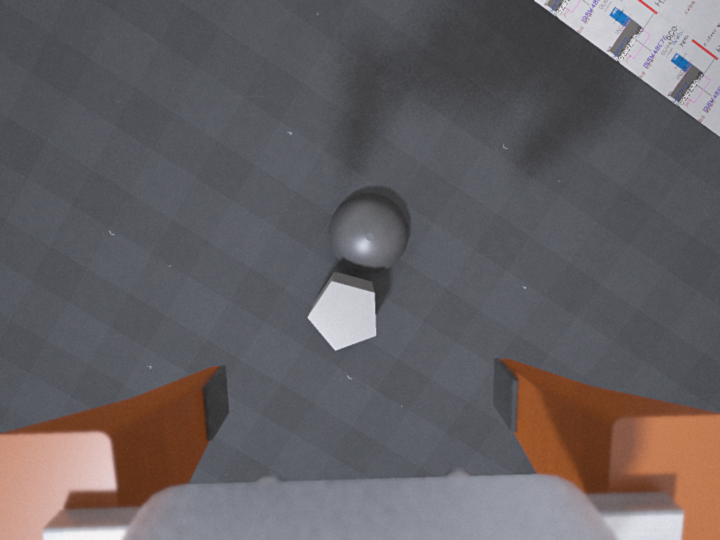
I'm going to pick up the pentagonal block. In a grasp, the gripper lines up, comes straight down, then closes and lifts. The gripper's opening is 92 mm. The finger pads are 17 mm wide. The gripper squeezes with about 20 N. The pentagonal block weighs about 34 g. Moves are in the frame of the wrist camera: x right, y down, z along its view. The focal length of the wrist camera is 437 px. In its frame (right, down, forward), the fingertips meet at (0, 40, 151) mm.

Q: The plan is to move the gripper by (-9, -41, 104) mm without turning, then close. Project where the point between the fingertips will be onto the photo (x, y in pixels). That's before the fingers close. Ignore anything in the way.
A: (345, 268)

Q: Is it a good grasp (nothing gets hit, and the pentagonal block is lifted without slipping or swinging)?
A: No.

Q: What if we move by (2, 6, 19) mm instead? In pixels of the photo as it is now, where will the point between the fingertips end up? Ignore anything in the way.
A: (365, 387)

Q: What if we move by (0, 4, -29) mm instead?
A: (361, 426)

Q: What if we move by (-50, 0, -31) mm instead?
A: (180, 414)

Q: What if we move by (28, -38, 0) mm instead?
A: (441, 276)

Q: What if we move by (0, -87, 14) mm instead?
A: (360, 145)

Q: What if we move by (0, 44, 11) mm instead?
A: (360, 494)

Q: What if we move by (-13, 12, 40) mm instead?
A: (330, 389)

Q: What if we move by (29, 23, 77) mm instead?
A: (416, 390)
